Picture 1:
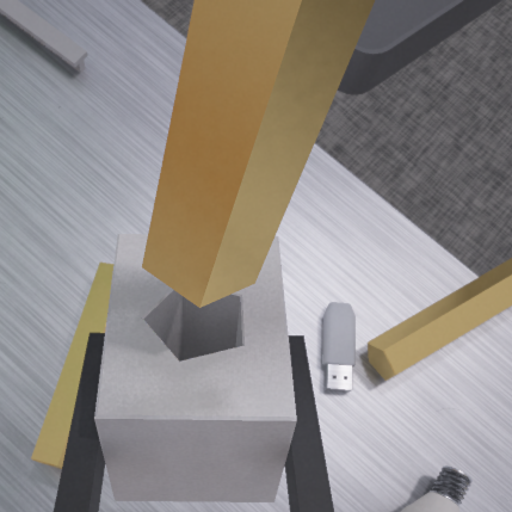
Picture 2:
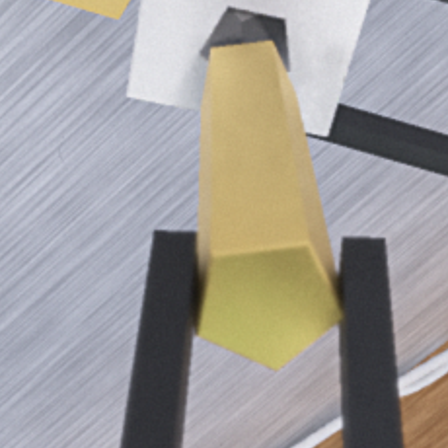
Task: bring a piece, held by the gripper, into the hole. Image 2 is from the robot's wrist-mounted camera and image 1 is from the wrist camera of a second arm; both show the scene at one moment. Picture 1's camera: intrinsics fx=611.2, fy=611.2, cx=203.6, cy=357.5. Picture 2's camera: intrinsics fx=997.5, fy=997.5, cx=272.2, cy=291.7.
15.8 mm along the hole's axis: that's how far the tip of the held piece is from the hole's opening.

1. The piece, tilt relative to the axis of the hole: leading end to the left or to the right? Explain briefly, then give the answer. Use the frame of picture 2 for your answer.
Leading end at (246,84)
50 mm back along its center line: (255,177)
If it were straight, that would be at (241,225)
The difference has a component of 12.2 px to the right
At about 5.71 px/mm, that's 12.2 / 5.71 = 2.1 mm
Its rear end leans asin(2.1 / 50) = 2° that way, so its leading end points to the left
So: Left

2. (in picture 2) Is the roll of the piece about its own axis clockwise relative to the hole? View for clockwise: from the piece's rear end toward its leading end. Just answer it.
No

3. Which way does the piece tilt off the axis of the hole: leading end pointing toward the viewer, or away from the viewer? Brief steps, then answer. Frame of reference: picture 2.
If it were straight, the piece would be seen about 29° from end-on
It's seen about 18° from end-on
Its rear end leans 29 - 18 = 11° toward the viewer, so its leading end points away from the viewer
So: Away

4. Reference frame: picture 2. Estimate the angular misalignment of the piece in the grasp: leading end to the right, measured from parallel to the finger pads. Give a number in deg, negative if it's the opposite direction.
-4
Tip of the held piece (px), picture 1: (198,263)
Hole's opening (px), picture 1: (197,318)
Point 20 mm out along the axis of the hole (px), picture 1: (198,246)
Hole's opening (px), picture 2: (248,49)
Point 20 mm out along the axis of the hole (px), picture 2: (246,94)
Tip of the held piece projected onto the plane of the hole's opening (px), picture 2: (248,49)
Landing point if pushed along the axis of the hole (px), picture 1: (197,318)

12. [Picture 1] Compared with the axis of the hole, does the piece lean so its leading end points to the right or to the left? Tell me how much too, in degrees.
Left, 12°

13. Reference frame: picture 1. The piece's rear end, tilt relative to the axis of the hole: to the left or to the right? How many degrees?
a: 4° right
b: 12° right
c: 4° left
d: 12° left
b
